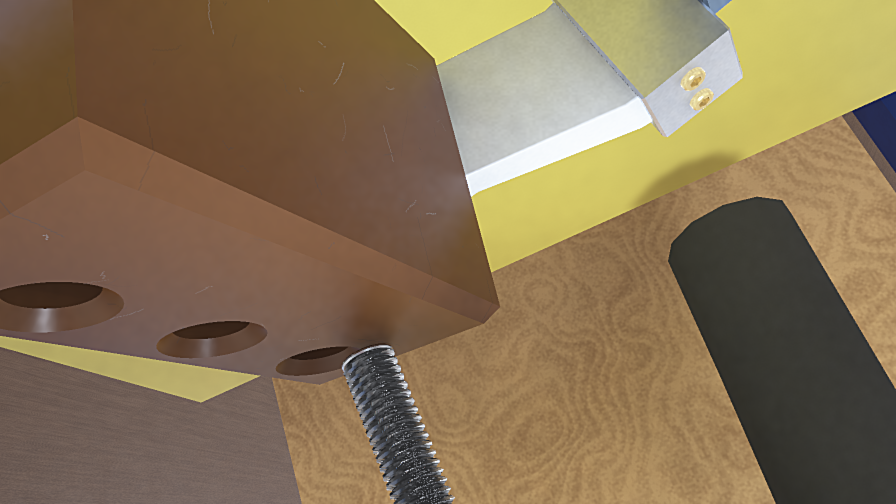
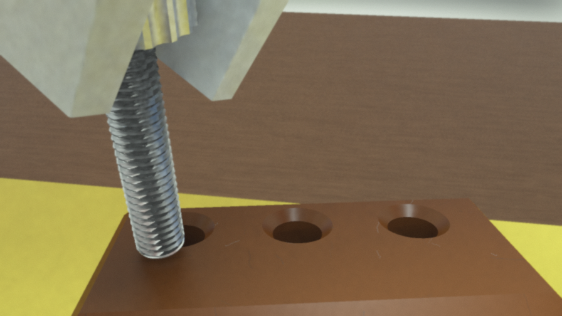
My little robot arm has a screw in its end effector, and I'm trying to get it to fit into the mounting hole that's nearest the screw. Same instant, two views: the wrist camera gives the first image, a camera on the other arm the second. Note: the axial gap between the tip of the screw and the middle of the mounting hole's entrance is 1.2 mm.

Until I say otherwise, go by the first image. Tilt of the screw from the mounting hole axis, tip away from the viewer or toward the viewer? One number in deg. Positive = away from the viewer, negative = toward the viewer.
6
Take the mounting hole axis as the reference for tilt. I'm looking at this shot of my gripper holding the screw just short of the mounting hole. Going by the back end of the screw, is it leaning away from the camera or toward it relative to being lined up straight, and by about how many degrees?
Toward the camera, 6°
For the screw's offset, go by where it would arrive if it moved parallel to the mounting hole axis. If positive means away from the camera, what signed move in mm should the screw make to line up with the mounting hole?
+2 mm
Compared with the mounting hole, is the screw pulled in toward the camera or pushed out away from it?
Pulled in
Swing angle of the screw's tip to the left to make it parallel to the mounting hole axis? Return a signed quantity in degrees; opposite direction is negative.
-10
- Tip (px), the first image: (366, 356)
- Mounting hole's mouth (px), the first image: (320, 361)
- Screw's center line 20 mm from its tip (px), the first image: (419, 489)
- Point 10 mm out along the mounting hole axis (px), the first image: (332, 430)
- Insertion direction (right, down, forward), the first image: [-0.22, -0.90, 0.37]
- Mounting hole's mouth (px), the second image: (178, 228)
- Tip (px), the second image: (161, 243)
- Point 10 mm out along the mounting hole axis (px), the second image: (173, 178)
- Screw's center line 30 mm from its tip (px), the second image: (129, 75)
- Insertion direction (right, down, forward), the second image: [0.01, 0.93, 0.37]
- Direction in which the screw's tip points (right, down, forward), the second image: [0.00, 0.83, 0.55]
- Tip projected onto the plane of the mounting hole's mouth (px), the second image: (161, 249)
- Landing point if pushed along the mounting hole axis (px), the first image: (365, 348)
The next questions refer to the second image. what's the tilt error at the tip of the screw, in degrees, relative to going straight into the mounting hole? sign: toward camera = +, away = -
-11°
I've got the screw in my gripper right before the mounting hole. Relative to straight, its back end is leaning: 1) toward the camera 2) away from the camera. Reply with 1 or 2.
1
